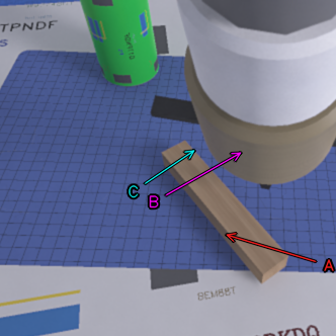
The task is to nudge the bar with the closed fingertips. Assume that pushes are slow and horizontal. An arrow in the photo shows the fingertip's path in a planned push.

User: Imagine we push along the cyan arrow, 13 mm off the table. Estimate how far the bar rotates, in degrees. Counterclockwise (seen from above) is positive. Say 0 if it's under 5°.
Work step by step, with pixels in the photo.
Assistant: The push goes from [145, 183] to [193, 150].
In the photo, it goes mostly right.
The center of mass is at [220, 206].
The push's line passes above the center of mass.
Pushing right, above the center of mass, turns it clockwise.
Answer: -19
